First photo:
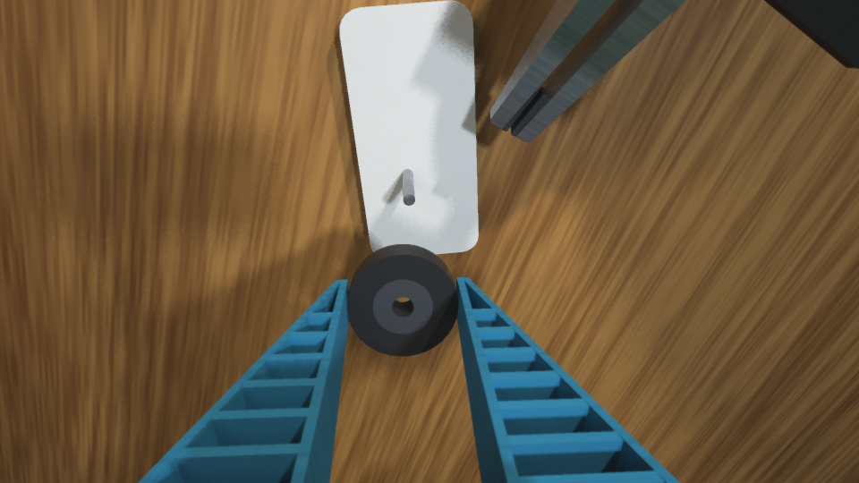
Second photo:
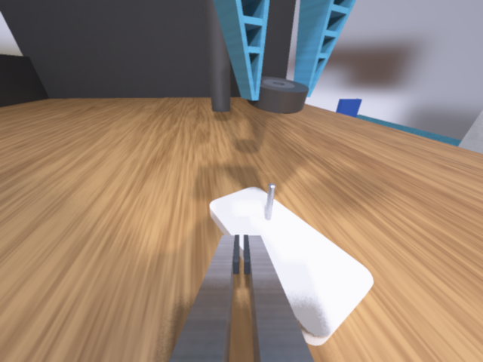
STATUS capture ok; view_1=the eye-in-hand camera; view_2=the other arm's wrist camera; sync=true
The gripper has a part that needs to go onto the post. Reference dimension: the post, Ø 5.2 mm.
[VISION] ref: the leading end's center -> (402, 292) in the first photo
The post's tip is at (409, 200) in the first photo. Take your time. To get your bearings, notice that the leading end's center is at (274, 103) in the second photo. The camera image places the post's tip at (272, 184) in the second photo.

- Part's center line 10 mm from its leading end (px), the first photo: (402, 305)
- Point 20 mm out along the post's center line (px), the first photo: (410, 221)
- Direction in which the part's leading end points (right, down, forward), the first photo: [-0.06, -0.30, 0.95]
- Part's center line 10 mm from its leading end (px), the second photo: (278, 85)
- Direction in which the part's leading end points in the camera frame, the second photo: [-0.10, 0.76, 0.64]
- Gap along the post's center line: 52 mm
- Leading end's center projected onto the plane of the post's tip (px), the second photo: (266, 176)
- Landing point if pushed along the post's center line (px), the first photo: (401, 224)
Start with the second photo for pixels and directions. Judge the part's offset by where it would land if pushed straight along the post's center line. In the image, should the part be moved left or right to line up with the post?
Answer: Right
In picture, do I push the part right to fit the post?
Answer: Yes
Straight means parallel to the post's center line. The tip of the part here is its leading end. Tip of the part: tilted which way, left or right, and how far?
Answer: 7° to the left
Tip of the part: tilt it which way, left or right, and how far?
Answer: 7° to the right
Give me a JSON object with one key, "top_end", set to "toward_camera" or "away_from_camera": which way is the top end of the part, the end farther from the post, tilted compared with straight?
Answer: {"top_end": "toward_camera"}
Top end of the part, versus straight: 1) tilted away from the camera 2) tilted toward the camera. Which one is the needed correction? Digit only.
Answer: 1
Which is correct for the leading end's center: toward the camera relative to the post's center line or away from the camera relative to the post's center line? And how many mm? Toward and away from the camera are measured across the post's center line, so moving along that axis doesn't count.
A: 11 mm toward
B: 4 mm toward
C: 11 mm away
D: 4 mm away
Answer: C
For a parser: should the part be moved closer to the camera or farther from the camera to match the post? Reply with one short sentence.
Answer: It should be moved closer to the camera.
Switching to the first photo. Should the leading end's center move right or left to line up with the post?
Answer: Right
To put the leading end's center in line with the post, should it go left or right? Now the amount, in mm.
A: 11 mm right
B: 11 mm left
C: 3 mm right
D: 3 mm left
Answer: C
